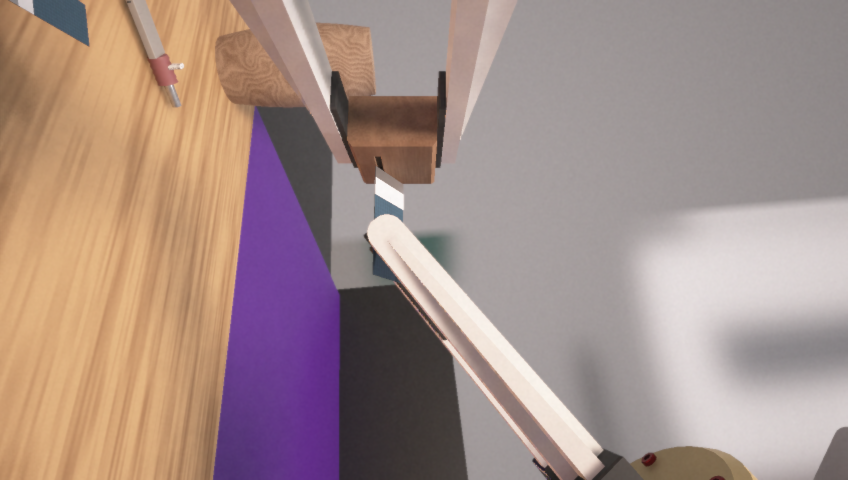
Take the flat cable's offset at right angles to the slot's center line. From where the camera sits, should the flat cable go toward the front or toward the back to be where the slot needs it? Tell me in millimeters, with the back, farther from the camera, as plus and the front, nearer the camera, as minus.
-4.8 mm
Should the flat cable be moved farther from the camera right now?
No
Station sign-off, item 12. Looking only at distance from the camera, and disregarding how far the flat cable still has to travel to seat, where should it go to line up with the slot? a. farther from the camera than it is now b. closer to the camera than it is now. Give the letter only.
b
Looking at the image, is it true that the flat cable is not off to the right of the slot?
No
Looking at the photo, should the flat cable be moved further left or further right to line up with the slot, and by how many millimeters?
Further left, 3.3 mm
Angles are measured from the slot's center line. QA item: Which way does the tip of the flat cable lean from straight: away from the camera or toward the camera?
The tip leans 5° away from the camera.
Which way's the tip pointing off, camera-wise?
Away from the camera.
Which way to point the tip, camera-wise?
Toward the camera.
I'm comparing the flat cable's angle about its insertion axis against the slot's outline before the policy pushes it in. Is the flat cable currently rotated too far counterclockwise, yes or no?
Yes.
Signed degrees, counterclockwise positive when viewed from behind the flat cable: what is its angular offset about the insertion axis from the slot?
+30
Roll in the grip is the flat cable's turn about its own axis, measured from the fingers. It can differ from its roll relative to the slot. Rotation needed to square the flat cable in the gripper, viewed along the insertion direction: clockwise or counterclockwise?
Clockwise
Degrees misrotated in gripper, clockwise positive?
-30°
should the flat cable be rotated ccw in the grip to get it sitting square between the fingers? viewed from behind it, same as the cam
no
